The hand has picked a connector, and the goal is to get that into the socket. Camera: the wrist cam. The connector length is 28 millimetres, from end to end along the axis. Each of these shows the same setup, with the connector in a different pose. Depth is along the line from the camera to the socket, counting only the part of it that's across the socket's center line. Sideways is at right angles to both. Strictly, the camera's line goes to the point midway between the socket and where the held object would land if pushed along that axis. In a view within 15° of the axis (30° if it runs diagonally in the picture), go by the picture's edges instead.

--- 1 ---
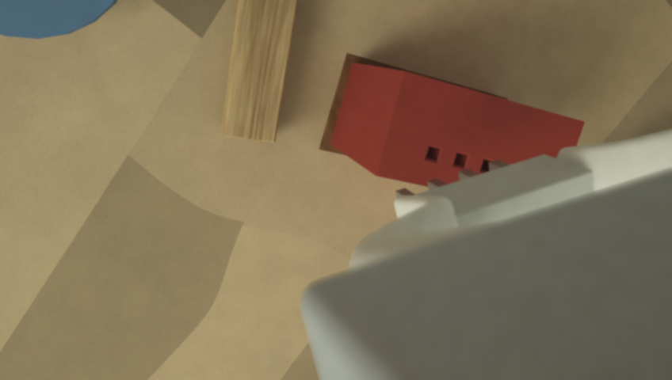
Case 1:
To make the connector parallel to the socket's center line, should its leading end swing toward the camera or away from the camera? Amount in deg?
away, 3 deg
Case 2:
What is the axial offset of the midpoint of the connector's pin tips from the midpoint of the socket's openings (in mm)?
12 mm

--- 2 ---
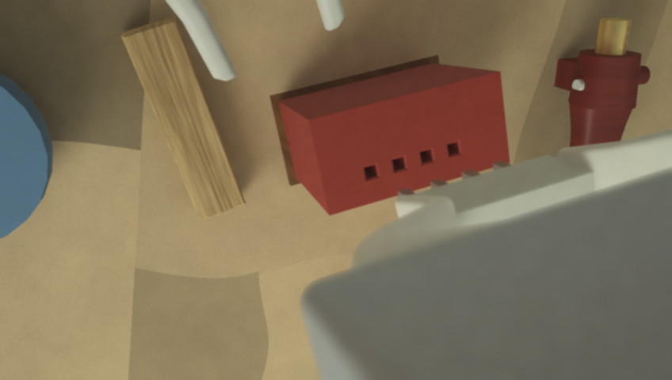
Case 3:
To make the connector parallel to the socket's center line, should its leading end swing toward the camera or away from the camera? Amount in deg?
0 deg
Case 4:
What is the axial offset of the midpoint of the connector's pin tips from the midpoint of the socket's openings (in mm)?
22 mm

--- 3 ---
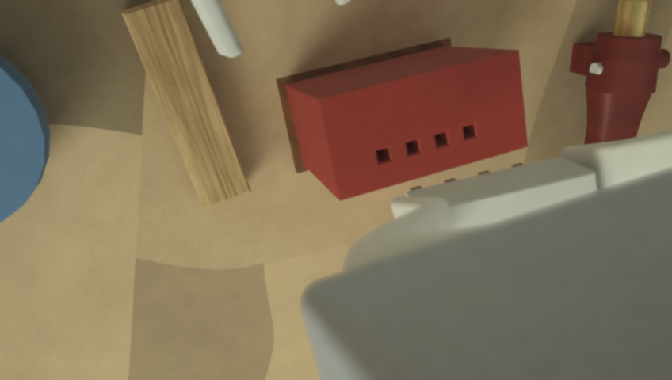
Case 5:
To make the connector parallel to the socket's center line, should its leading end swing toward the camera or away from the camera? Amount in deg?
toward, 10 deg
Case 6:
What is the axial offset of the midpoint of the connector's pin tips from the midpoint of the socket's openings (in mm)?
16 mm

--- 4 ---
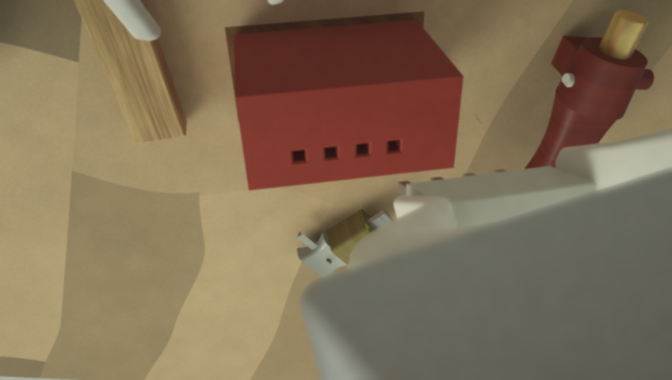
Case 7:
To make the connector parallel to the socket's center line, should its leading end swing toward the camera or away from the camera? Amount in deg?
toward, 14 deg
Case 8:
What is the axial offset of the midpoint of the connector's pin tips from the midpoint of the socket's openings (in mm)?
16 mm

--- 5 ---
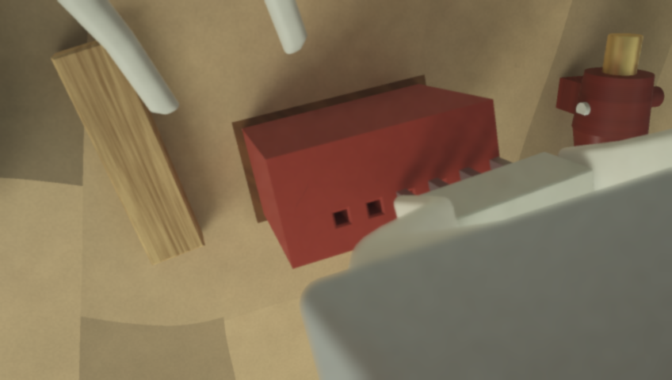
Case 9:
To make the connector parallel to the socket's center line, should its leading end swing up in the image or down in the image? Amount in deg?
down, 2 deg
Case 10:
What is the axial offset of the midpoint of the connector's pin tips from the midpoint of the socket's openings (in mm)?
1 mm

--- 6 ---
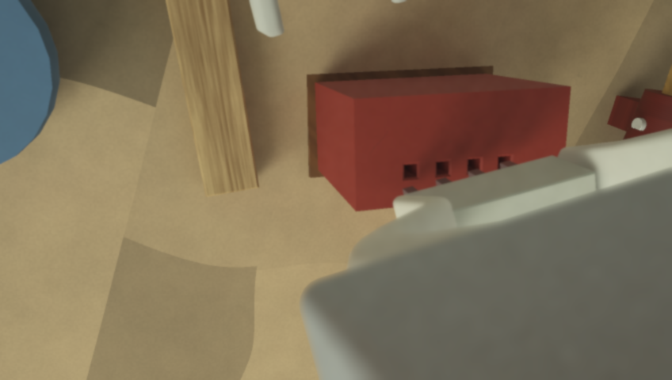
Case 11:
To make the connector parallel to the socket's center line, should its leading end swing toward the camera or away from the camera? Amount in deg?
toward, 2 deg
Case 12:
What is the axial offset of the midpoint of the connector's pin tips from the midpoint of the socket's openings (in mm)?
3 mm

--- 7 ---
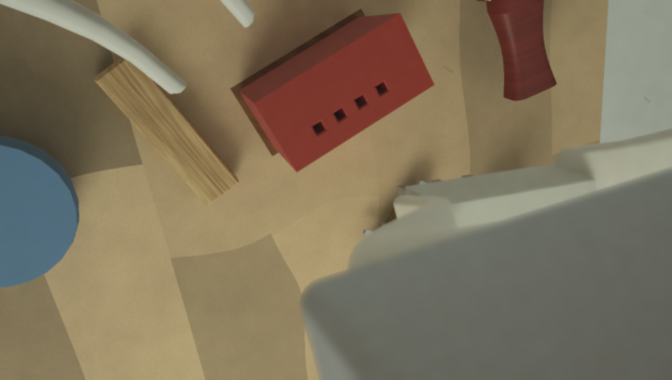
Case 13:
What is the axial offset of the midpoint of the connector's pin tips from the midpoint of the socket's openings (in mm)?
58 mm

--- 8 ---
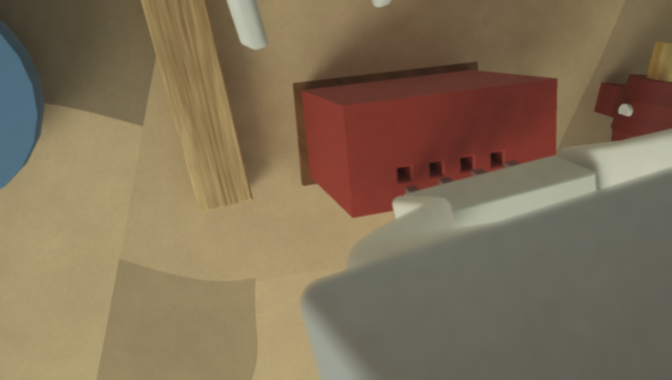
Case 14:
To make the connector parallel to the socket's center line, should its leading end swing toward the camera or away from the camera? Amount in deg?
toward, 5 deg
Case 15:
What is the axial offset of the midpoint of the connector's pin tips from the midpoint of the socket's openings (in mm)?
4 mm
